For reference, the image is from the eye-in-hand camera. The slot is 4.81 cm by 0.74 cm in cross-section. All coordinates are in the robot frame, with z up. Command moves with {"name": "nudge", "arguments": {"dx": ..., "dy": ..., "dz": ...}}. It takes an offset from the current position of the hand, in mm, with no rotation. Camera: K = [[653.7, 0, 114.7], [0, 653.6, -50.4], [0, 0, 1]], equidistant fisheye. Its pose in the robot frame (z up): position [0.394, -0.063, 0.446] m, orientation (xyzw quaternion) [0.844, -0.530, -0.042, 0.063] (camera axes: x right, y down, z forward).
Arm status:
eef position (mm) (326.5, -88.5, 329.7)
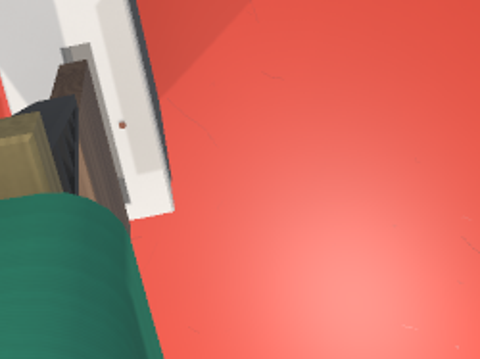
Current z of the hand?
329.7 mm

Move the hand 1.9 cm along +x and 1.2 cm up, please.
{"name": "nudge", "arguments": {"dx": 19.0, "dy": 0.0, "dz": 12.0}}
